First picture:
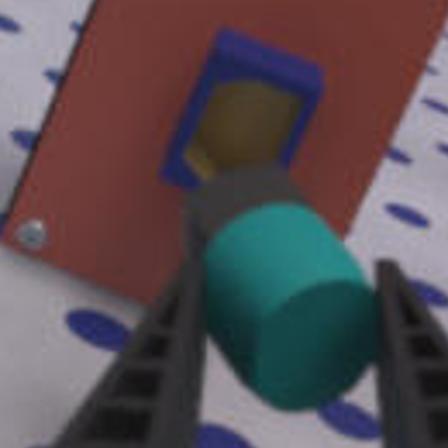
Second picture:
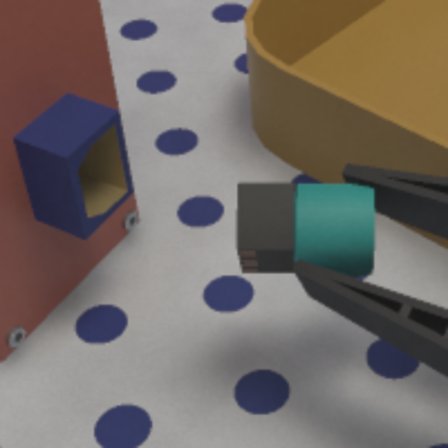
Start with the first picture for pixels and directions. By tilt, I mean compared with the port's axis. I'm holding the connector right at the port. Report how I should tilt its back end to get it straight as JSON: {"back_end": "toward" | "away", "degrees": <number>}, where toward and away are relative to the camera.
{"back_end": "toward", "degrees": 9}

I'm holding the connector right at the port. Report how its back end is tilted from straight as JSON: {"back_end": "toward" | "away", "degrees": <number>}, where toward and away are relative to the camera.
{"back_end": "away", "degrees": 9}

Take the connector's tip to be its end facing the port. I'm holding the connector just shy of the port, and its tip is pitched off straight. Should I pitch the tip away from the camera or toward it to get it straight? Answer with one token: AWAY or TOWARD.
AWAY

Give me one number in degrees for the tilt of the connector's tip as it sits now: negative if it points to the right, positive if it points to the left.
+27°

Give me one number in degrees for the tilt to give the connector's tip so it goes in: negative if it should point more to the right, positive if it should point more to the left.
-27°

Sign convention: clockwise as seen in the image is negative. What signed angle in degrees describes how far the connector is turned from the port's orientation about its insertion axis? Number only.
23

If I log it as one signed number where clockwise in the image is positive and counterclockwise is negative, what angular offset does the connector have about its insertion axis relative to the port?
-23°

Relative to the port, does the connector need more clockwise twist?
Yes.
